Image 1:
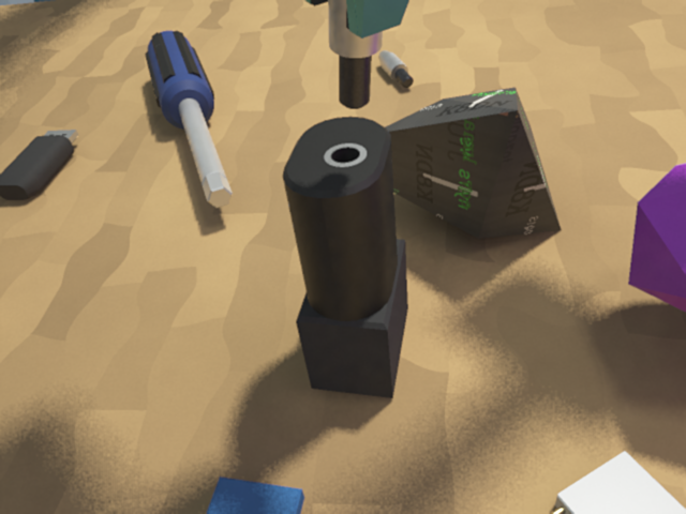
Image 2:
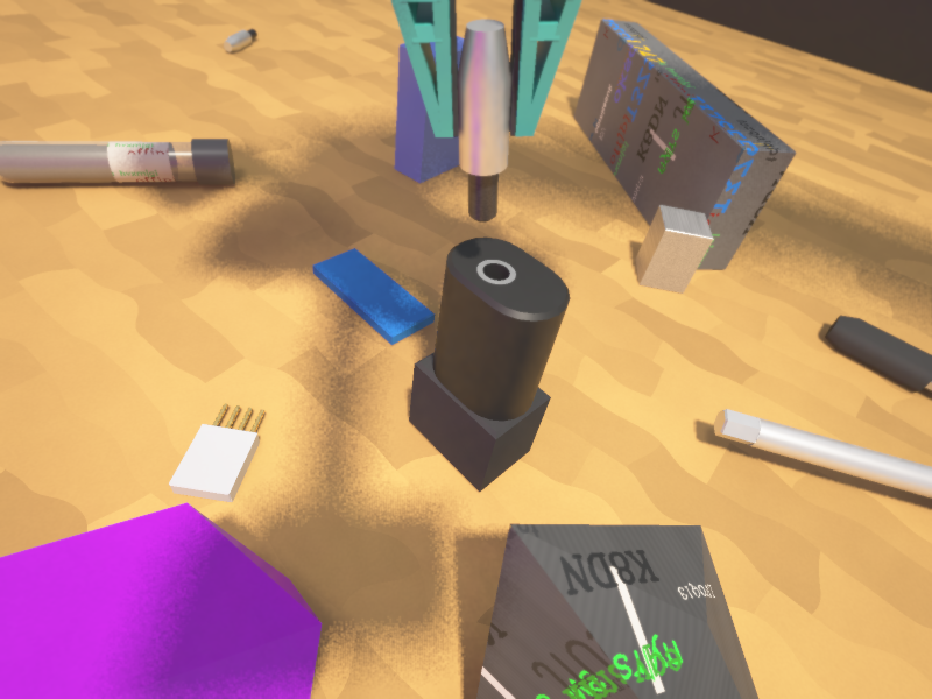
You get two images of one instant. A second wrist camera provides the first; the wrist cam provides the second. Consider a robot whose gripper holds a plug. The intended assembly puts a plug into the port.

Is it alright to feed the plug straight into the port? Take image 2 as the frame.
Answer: Not yet. Tilt the plug's tail end 8.1° right and 3.0° farther from the camera, pivoting on its lower end. Move the plug 4.9 mm right and 0.7 mm farther from the camera. Then slide it straight in.
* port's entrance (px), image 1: (345, 155)
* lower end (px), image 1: (354, 103)
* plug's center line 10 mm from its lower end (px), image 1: (355, 50)
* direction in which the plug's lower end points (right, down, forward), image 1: [0.01, 0.67, 0.74]
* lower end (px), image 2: (482, 216)
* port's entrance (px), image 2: (496, 271)
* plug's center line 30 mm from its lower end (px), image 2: (485, 45)
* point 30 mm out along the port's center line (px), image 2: (527, 133)
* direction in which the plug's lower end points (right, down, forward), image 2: [0.01, 0.67, 0.74]
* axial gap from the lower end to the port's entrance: 12.9 mm
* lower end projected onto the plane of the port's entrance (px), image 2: (473, 269)
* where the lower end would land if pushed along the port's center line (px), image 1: (360, 165)
